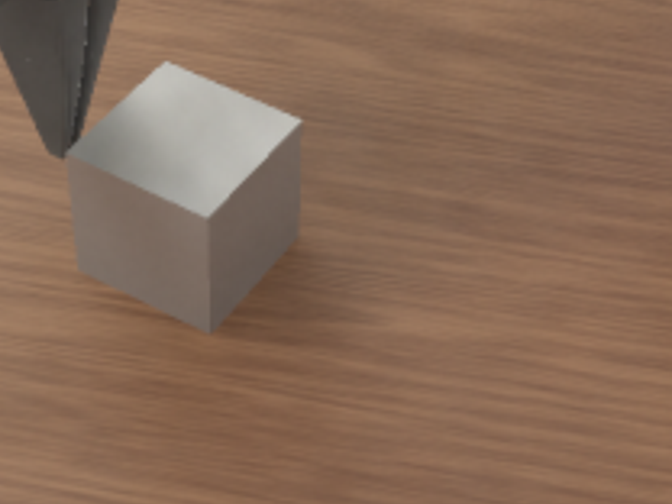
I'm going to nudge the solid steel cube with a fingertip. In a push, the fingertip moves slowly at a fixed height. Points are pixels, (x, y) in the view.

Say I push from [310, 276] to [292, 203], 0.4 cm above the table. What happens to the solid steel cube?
It slides, and turns counterclockwise by about 30° (seen from above).
